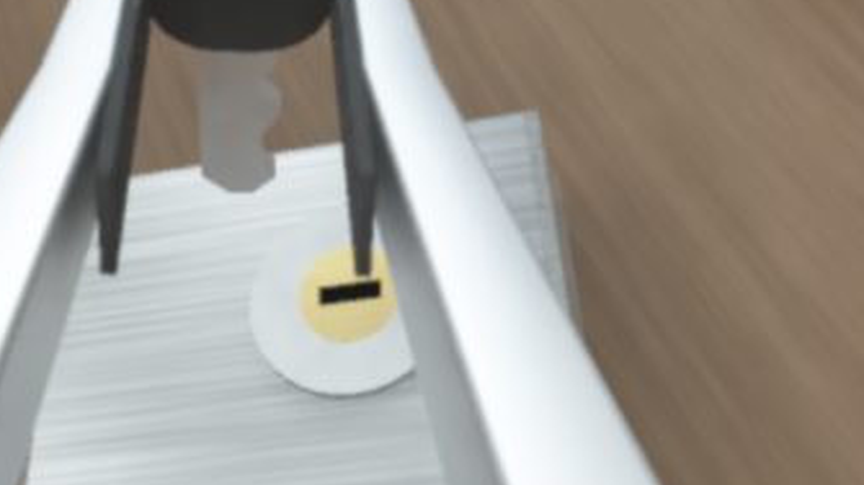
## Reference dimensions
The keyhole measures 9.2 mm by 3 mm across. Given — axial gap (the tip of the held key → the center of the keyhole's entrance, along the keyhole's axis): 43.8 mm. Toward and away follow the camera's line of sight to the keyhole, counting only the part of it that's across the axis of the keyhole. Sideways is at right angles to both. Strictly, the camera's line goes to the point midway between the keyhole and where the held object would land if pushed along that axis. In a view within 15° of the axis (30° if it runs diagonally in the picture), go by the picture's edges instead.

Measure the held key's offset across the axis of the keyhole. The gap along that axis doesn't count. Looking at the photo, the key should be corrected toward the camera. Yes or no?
No
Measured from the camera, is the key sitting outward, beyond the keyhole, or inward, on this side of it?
Inward
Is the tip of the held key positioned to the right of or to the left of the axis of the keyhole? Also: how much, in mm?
Left, 5.8 mm
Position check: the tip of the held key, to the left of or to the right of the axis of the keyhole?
Left
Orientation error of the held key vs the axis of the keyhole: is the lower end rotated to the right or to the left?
Left
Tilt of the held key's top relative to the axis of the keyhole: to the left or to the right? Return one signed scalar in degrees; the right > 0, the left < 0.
17
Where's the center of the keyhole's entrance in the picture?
(349, 292)
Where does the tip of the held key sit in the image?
(240, 183)
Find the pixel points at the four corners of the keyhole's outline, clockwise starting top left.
(317, 287), (380, 278), (381, 298), (318, 306)
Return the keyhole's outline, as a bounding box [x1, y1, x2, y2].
[317, 278, 381, 306]
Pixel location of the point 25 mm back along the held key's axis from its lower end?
(240, 34)
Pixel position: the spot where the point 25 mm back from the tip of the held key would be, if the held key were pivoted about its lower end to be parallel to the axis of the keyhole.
(168, 51)
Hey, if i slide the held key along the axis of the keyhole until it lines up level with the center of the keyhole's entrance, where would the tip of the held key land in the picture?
(338, 361)
